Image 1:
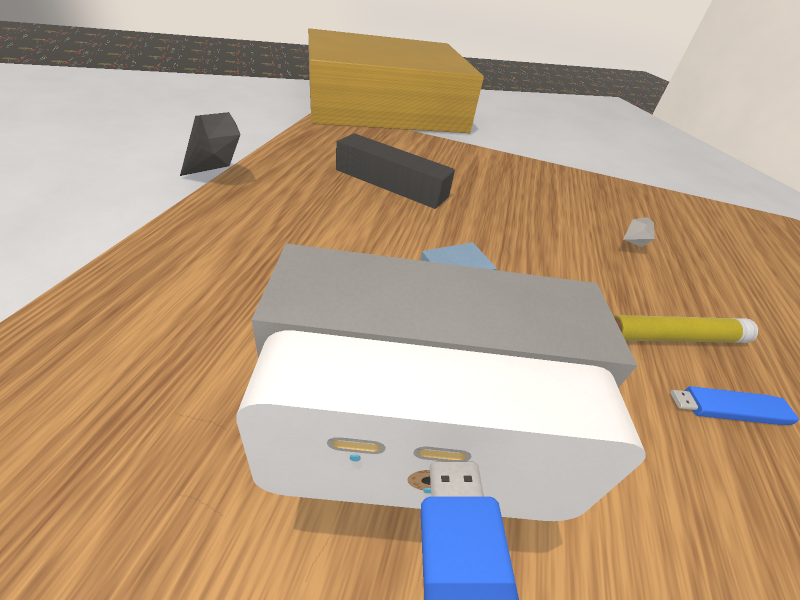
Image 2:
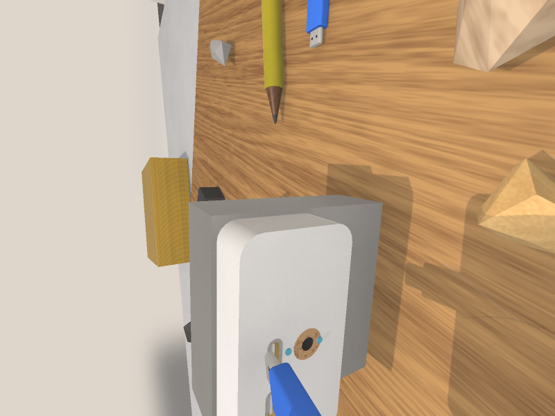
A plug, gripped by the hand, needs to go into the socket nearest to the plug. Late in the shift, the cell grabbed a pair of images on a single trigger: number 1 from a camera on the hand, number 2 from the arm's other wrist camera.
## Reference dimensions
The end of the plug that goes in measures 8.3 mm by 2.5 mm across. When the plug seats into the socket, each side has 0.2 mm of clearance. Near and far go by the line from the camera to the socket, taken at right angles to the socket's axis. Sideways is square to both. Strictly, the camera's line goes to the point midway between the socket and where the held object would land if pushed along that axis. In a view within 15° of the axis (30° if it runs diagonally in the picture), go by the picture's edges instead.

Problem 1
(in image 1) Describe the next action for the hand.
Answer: Swing the plug's back end 4 degrees to the left and 9 degrees further from the camera, pivoting on its tip. Turn it 7 degrees clockwise, as seen from its back end. Shift the plug 1.9 mm to the left and 3.1 mm further from the camera. Then slide it straight in.
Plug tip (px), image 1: (453, 465)
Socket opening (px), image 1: (442, 454)
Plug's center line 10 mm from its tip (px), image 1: (461, 524)
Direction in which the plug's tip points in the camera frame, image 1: [0.00, -0.55, 0.83]
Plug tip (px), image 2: (270, 365)
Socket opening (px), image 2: (274, 356)
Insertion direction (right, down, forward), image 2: [-0.51, -0.17, 0.84]
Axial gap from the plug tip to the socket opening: 3.4 mm
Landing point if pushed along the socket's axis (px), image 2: (263, 356)
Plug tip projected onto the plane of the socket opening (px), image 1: (452, 446)
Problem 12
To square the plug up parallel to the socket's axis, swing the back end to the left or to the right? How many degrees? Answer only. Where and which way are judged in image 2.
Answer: 7 degrees right
